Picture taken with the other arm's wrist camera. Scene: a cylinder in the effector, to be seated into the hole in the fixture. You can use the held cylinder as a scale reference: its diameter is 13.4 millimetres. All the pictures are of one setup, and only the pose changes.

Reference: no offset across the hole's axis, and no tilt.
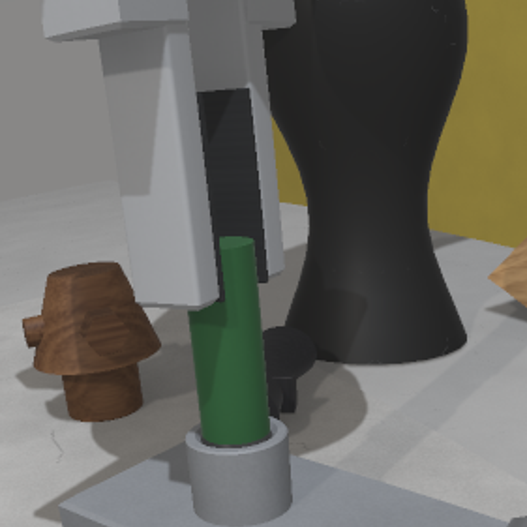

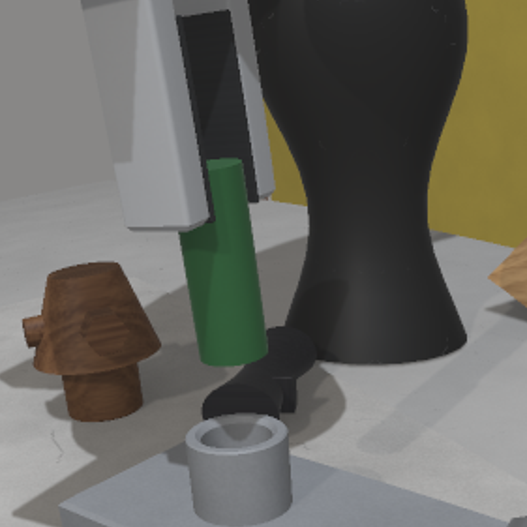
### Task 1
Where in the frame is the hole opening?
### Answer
(236, 431)
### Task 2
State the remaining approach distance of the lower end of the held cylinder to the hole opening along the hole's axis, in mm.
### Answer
15 mm
